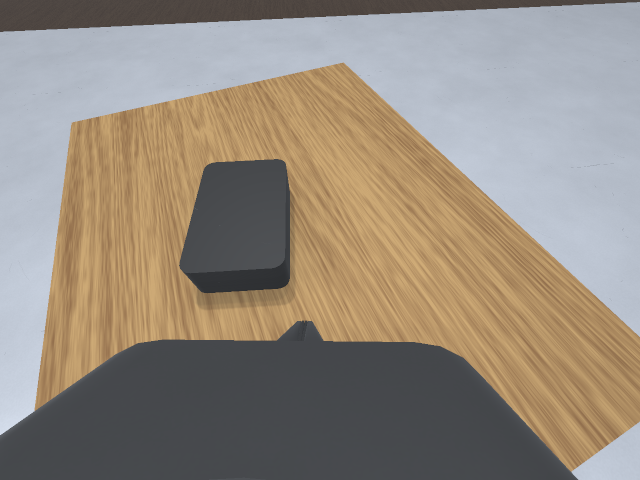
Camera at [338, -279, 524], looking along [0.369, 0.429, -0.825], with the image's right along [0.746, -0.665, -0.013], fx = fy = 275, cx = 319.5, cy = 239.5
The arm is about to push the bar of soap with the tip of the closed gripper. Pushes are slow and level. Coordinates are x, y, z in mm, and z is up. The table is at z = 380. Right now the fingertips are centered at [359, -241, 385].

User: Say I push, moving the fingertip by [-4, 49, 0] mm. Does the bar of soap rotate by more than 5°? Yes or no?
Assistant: Yes
